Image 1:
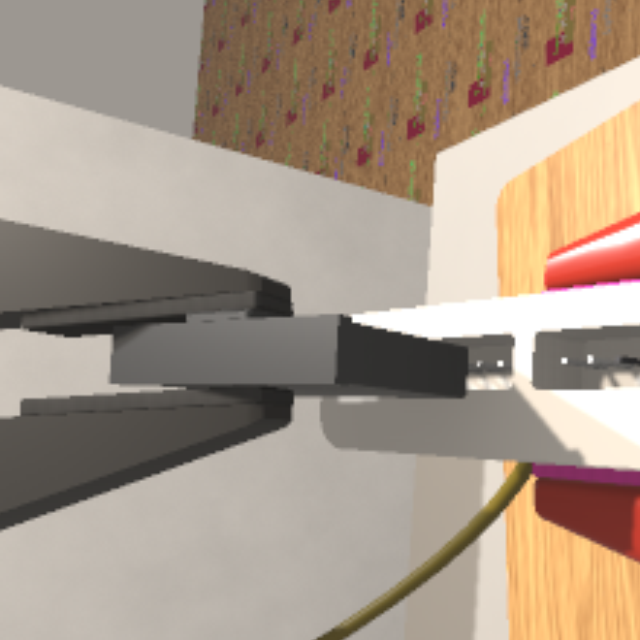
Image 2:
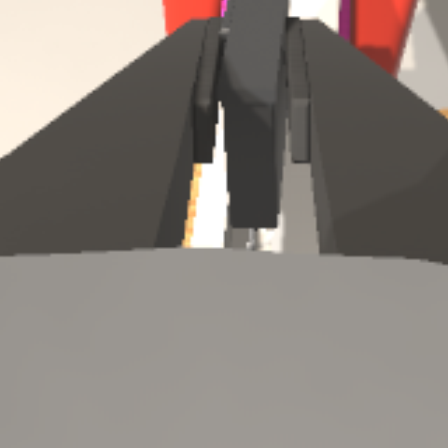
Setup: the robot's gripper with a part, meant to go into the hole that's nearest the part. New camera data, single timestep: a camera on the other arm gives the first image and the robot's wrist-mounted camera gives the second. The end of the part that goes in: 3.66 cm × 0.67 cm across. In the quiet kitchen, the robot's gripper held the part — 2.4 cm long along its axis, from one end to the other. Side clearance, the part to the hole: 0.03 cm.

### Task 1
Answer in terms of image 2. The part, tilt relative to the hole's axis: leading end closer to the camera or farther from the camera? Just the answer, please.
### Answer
closer
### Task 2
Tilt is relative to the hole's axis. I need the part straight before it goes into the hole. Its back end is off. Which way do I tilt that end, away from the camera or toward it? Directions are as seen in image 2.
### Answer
Toward the camera.
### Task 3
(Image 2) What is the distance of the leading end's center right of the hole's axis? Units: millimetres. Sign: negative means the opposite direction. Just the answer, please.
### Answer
1
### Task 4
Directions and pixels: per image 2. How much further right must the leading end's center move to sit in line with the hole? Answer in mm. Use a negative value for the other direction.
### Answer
-1
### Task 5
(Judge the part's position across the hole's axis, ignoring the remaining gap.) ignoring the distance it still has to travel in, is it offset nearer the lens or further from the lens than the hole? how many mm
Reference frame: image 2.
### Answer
nearer the lens, 3 mm
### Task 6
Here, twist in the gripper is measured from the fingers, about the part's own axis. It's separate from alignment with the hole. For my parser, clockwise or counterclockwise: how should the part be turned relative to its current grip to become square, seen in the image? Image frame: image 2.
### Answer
counterclockwise
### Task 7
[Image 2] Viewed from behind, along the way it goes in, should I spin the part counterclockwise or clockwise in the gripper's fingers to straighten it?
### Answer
counterclockwise
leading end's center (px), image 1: [361, 373]
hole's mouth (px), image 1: [421, 365]
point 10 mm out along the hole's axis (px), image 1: [362, 357]
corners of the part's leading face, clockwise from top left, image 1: [270, 351], [470, 346], [467, 398], [267, 396]
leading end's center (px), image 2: [263, 147]
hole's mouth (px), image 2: [255, 162]
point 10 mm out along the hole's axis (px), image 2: [252, 121]
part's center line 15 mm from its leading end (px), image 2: [260, 64]
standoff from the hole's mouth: 8 mm
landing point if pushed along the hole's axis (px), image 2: [265, 178]
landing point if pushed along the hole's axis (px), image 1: [406, 378]
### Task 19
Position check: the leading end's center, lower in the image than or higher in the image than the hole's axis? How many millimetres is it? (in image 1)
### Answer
2 mm lower
